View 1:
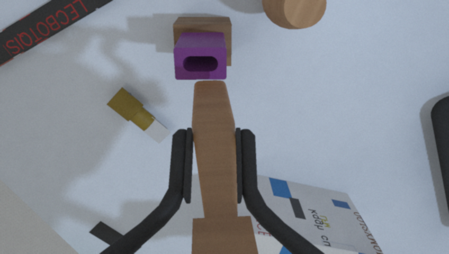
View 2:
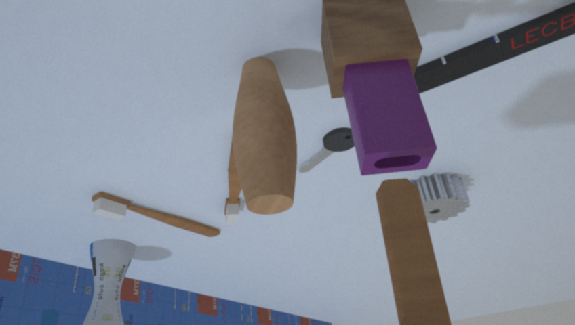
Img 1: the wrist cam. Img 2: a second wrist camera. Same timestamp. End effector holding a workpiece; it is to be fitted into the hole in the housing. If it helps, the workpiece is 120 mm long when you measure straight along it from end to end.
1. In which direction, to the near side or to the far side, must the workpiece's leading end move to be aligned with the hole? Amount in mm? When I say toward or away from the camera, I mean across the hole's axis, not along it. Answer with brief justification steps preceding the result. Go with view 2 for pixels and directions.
View 2: leading end at (395, 181), hole at (397, 161)
View 1: leading end at (209, 83), hole at (200, 63)
Let g be the gap along the axis, d the offset away from view 2's camera, and s the offset to the right in view 2
s ≈ -2.4 mm
In view 2 it looks 5.9 mm out along the axis: 0.88 g + 0.47 d = 5.9
In view 1 it looks 8.0 mm out along the axis: 0.26 g - 0.86 d + 0.43 s = 8.0
Solving: g = 10.6 mm, d = -7.3 mm
So: 7.3 mm to the far side
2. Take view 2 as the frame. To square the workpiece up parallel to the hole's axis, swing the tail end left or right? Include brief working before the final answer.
Leading end at (395, 181)
30 mm back along its center line: (413, 271)
If it were straight, that would be at (417, 270)
The difference has a component of 4.1 px left
At about 3.49 px/mm, that's 4.1 / 3.49 = 1.2 mm
Its tail end leans asin(1.2 / 30) = 2° that way, so its leading end points right
So: right
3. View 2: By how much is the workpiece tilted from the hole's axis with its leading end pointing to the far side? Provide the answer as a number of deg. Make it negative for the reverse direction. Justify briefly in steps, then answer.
If it were straight, the workpiece would be seen about 65° from end-on
It's seen about 65° from end-on
Its tail end leans 65 - 65 = 0°
So: 0
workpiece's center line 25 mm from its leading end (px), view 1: (211, 102)
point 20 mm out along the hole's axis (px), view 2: (411, 213)
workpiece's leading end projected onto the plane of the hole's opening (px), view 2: (388, 153)
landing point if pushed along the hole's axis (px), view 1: (210, 76)
